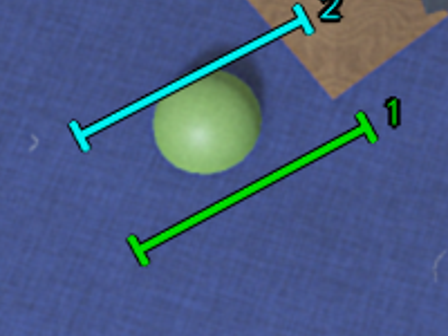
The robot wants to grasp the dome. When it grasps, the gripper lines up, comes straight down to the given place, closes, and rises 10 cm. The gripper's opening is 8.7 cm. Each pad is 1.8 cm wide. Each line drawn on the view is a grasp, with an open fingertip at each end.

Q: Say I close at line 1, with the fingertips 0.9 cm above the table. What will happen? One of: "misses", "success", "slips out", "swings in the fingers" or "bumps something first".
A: misses
